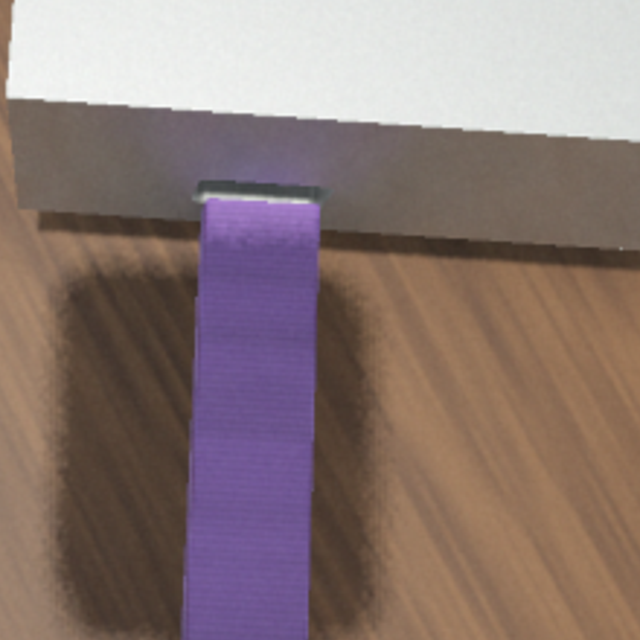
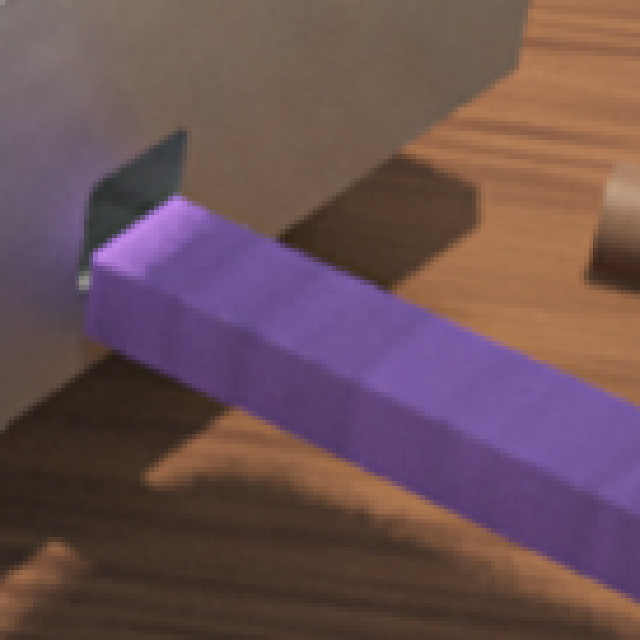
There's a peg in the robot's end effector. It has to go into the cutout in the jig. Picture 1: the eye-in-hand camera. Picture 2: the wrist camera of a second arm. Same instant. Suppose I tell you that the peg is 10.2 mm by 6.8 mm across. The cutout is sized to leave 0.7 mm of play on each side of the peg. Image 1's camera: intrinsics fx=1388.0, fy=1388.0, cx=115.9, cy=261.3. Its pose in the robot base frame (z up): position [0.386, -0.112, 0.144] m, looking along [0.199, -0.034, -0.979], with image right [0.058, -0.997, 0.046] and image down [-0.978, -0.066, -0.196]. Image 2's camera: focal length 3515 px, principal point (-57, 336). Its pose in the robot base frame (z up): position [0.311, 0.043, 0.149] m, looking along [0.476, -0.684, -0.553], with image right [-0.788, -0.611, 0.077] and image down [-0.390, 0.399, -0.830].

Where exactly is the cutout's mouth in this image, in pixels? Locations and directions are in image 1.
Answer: (261, 195)

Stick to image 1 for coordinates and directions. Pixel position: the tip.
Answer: (259, 210)

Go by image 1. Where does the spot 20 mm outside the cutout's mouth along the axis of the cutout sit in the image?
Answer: (252, 425)

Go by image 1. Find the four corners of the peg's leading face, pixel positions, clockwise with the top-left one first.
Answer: (206, 197), (321, 204), (309, 222), (200, 215)

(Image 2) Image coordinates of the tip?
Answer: (132, 266)

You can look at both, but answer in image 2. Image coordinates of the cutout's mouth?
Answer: (133, 207)

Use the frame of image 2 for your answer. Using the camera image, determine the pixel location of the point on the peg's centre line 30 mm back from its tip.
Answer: (516, 446)

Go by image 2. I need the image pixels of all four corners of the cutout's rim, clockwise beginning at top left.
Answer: (88, 187), (189, 123), (175, 226), (76, 292)

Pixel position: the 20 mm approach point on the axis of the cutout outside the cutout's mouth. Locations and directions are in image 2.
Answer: (387, 324)

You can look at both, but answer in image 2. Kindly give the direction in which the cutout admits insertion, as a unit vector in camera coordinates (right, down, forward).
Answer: [-0.79, -0.39, 0.48]

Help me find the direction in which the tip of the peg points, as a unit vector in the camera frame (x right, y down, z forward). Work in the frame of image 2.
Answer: [-0.79, -0.39, 0.48]

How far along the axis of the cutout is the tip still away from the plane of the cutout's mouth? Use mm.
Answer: 0.1 mm

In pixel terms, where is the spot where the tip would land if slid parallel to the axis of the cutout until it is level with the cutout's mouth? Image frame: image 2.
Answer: (130, 265)

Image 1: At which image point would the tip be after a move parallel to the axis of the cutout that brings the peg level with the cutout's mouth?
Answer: (259, 208)

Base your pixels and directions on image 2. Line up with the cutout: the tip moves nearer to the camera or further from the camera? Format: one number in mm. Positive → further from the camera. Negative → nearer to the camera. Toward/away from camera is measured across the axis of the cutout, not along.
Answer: -3.3

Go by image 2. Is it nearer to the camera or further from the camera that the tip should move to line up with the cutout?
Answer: nearer

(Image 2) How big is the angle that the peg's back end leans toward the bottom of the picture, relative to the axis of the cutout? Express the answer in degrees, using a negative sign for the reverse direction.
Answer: 0
